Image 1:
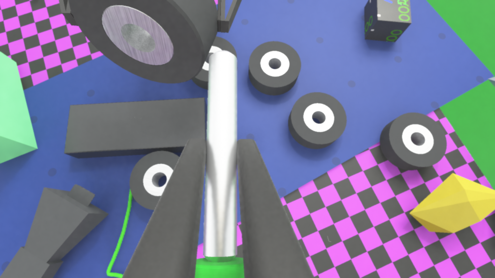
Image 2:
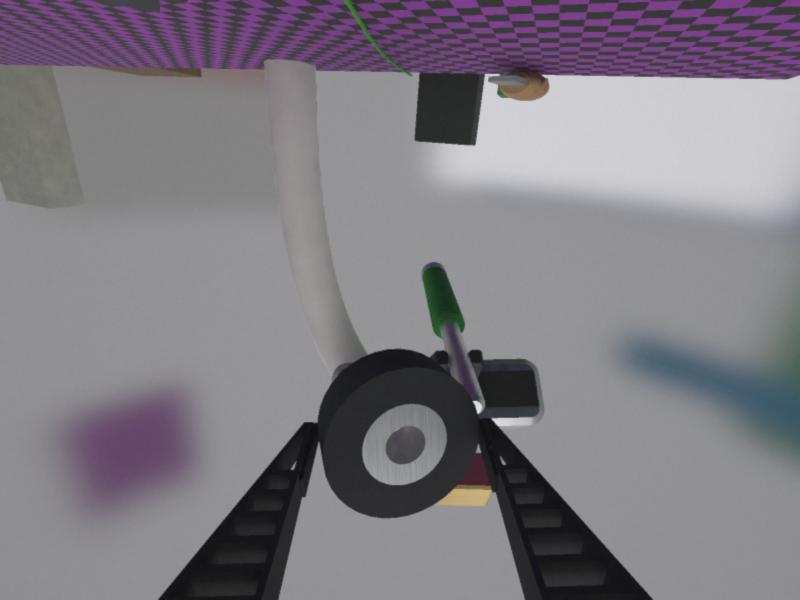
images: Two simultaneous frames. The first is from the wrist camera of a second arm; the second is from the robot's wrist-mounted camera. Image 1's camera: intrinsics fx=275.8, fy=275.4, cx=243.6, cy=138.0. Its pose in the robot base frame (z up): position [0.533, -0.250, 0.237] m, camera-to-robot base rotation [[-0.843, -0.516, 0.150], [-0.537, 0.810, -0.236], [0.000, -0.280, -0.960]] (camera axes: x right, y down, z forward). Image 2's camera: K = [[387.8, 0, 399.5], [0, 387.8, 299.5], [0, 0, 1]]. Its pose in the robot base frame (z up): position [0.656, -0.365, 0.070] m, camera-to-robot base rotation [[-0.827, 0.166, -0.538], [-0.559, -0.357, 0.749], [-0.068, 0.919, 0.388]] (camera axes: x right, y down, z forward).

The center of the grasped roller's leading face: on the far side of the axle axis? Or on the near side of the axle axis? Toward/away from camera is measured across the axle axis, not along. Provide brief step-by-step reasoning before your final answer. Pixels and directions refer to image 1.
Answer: Image 1: leading end at (138, 38), axle at (223, 55)
Image 2: leading end at (389, 416), axle at (473, 408)
Let g be the gap along the axis, d the offset away from image 1's camera, and s the offset to the right in image 1
s ≈ -28.2 mm
In image 1 it looks 4.5 mm out along the axis: 0.84 g - 0.53 d - 0.09 s = 4.5
In image 2 it looks -4.1 mm out along the axis: 0.65 g - 0.76 d + 0.09 s = -4.1
Solving: g = 7.9 mm, d = 8.8 mm
Answer: far side
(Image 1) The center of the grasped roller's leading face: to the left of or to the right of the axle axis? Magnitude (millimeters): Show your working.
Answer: Leading end at (138, 38), axle at (223, 55)
Gap along the axis ≈ 7.7 mm
Pushed straight on, it lands at (136, 58)
Its miss has a component of 86.7 px left
Scale that way ≈ 3.08 px/mm
Offset = 86.7 / 3.08 = 28.1 mm
Answer: left, 28.1 mm
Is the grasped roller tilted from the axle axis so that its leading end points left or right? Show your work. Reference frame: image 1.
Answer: Leading end at (138, 38)
10 mm back along its center line: (150, 19)
If it were straight, that would be at (141, 14)
The difference has a component of 9.0 px right
At about 2.98 px/mm, that's 9.0 / 2.98 = 3.0 mm
Its tail end leans asin(3.0 / 10) = 17° that way, so its leading end points left
Answer: left
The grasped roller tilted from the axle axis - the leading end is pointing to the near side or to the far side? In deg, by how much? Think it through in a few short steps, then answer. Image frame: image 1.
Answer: Leading end at (138, 38)
10 mm back along its center line: (150, 19)
If it were straight, that would be at (141, 14)
The difference has a component of 2.6 px to the far side
At about 1.89 px/mm, that's 2.6 / 1.89 = 1.4 mm
Its tail end leans asin(1.4 / 10) = 8° that way, so its leading end points to the near side
Answer: near side, 8 degrees
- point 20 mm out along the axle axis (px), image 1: (223, 6)
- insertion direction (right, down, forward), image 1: [0.01, 0.96, -0.27]
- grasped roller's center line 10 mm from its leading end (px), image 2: (398, 431)
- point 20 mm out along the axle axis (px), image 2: (485, 450)
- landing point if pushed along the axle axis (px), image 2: (389, 401)
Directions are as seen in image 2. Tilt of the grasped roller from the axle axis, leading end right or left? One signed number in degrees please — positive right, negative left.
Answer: -17
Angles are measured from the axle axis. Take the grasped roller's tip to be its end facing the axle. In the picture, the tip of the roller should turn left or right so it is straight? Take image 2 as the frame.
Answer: right
